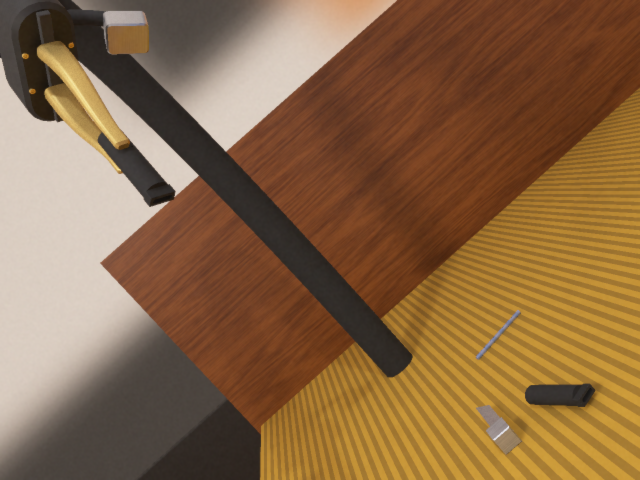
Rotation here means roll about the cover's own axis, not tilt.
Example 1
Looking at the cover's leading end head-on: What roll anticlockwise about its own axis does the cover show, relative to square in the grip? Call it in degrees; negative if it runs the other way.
-8.9
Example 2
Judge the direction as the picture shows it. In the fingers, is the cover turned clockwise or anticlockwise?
Clockwise
